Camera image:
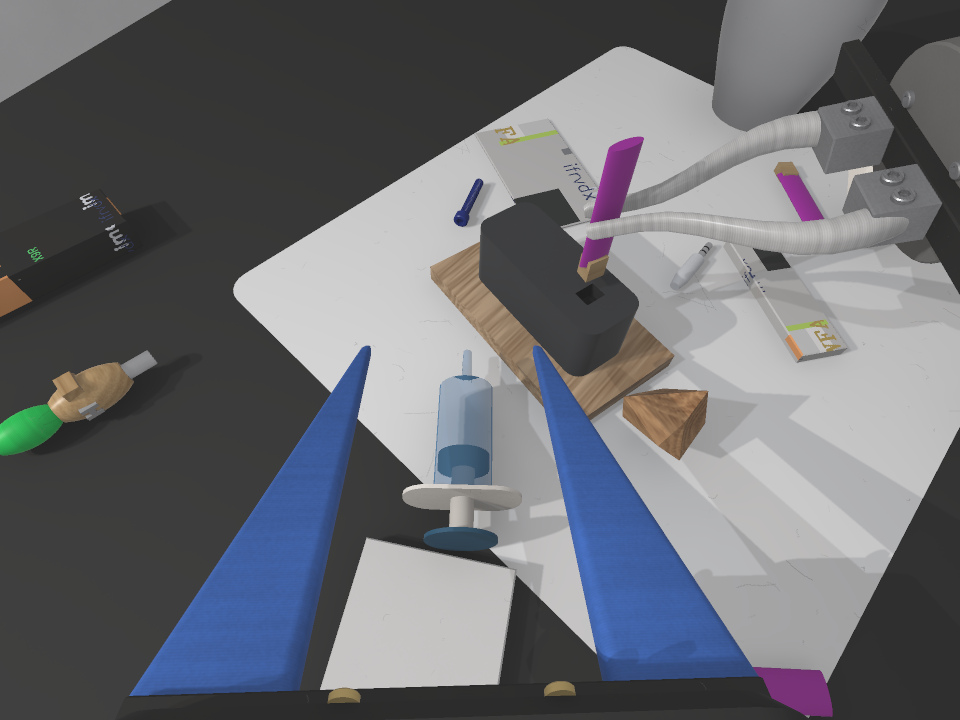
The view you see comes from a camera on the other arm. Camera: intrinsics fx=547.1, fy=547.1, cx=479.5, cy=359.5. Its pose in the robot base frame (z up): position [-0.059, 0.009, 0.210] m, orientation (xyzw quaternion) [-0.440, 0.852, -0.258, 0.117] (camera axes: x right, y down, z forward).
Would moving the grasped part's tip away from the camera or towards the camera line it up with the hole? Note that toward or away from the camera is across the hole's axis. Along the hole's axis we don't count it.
towards
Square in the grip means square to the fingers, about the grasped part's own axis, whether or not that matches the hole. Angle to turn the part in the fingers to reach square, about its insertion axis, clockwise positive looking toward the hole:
+30°
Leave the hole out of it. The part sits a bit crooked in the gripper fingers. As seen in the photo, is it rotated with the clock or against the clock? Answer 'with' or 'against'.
against
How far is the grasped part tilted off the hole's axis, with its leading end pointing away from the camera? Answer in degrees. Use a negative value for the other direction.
+2
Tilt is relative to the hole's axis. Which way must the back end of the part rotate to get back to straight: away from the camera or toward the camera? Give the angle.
Away from the camera, 2°
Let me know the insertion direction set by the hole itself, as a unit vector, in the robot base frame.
[0.00, 0.00, -1.00]
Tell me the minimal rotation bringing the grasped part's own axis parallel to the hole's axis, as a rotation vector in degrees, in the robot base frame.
[2, 1, 0]
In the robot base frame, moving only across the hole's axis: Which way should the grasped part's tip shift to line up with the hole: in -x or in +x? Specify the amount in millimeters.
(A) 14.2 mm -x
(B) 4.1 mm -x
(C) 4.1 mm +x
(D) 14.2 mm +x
B
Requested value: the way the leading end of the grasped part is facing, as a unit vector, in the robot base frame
[0.01, -0.03, -1.00]
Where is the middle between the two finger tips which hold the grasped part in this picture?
[585, 221]
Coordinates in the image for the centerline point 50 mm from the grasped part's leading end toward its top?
[618, 171]
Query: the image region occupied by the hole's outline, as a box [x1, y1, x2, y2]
[575, 283, 605, 305]
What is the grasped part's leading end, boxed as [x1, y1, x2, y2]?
[577, 265, 602, 282]
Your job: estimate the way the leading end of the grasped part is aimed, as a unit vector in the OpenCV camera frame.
[-0.01, 0.52, 0.85]
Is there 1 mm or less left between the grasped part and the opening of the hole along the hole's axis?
no
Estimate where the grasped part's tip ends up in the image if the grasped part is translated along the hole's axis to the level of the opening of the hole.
[586, 285]
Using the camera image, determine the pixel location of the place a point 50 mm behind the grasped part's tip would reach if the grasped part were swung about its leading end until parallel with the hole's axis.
[620, 168]
